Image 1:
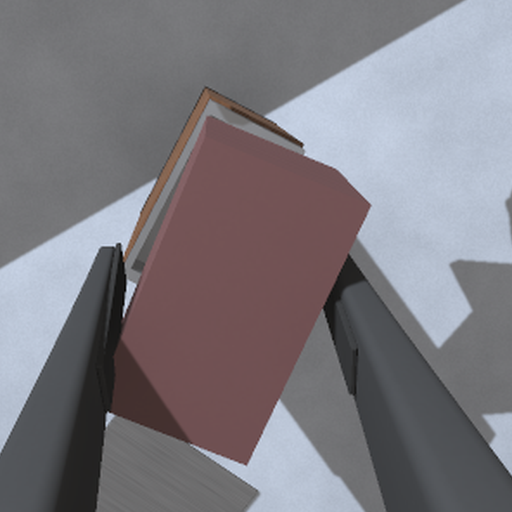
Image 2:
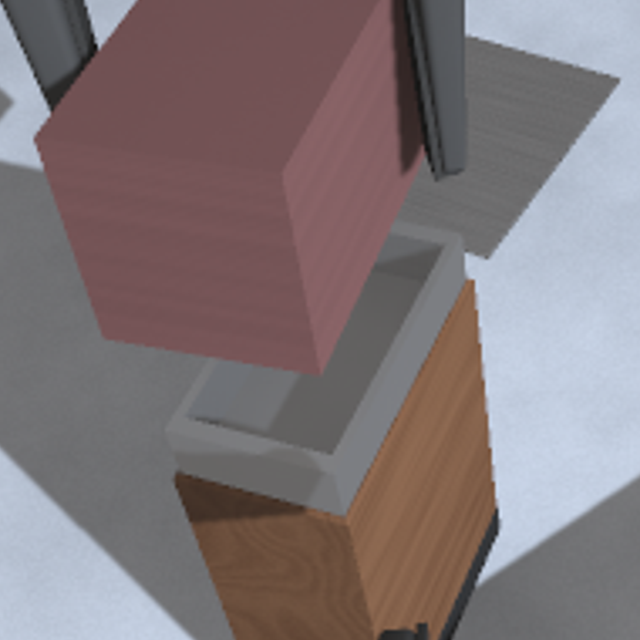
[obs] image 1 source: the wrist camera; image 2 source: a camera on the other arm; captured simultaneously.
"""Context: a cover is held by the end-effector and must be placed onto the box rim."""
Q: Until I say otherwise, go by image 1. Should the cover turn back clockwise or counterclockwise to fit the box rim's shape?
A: clockwise

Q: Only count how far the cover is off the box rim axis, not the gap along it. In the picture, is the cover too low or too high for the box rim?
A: It's too low in the picture.

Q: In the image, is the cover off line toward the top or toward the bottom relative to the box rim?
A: Toward the bottom

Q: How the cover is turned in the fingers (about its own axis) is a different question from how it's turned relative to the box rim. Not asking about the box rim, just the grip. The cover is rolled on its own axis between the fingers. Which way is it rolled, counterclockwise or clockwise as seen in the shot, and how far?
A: Clockwise, 27°

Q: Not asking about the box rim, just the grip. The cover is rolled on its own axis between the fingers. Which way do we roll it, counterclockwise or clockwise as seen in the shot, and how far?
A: Counterclockwise, 27°

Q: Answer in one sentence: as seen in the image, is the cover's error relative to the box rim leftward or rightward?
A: Its error is rightward.

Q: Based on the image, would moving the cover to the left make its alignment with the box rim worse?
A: No

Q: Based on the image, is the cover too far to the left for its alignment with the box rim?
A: No

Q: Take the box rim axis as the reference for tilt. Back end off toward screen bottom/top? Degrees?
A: Toward screen bottom, 2°

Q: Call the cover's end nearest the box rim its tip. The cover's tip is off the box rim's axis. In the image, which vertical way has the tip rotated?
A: Up

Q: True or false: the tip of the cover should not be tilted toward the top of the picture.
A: True
